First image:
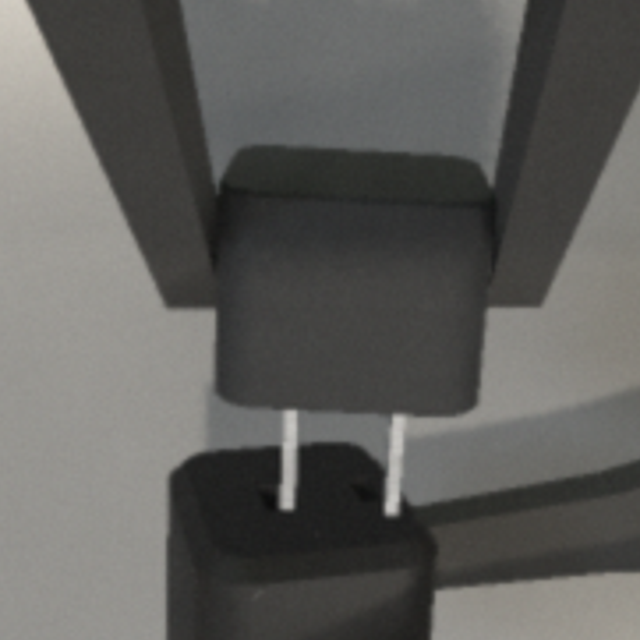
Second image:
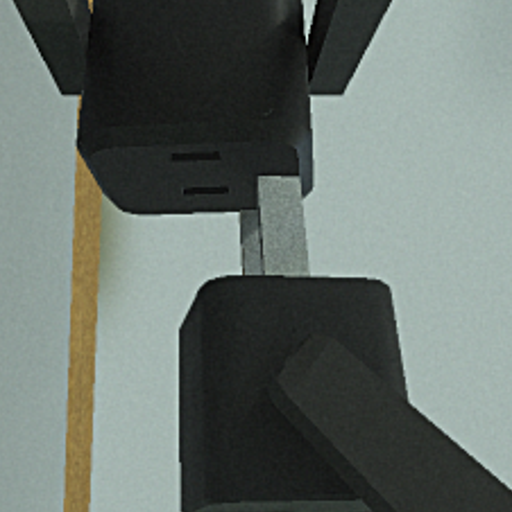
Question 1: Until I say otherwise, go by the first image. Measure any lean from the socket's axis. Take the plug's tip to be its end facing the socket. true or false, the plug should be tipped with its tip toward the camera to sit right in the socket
true
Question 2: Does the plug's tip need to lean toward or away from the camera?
It needs to lean toward the camera.
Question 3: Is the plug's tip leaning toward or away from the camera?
It's leaning away from the camera.
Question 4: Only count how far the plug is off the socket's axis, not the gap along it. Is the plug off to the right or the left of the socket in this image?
The right
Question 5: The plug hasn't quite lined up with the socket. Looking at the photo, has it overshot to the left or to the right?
It has overshot to the right.
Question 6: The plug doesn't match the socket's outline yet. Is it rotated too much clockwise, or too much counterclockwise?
It's rotated too much clockwise.
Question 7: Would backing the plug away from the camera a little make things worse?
No
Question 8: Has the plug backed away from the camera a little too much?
No
